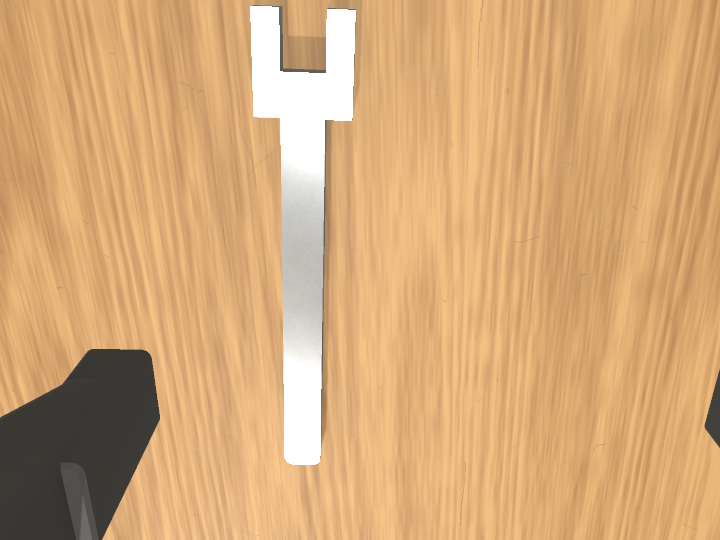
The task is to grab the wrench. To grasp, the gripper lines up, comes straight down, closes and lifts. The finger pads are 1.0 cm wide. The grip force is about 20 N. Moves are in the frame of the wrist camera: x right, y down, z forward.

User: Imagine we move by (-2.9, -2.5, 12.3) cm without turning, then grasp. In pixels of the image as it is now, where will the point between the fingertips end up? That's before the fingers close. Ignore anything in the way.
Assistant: (304, 246)

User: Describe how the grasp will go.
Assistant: It's held firmly, and lifts cleanly.

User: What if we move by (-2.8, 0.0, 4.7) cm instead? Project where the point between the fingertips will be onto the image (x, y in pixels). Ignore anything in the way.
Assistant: (280, 350)

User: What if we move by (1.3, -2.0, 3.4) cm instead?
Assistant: (479, 257)

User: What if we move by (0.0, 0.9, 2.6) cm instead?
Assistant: (417, 413)

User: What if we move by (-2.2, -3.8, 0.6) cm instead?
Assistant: (285, 138)

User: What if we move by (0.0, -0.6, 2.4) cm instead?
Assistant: (418, 330)

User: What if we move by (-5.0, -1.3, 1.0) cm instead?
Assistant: (117, 298)

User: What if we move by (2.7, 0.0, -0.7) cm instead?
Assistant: (634, 399)
